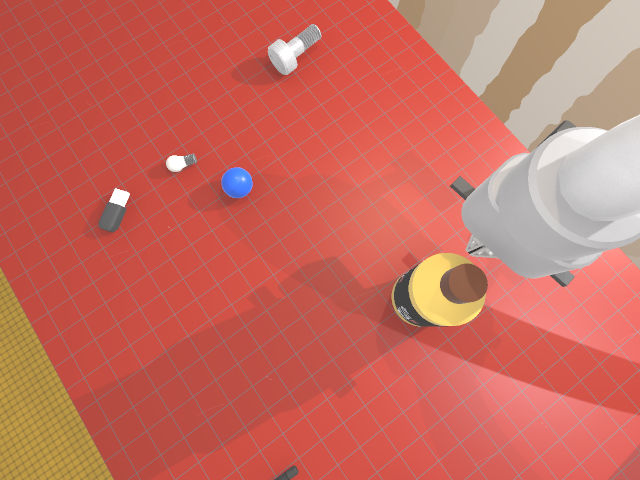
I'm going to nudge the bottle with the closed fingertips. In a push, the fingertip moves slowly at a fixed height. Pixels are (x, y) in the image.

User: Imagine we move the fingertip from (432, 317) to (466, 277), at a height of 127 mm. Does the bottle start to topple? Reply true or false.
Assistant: true
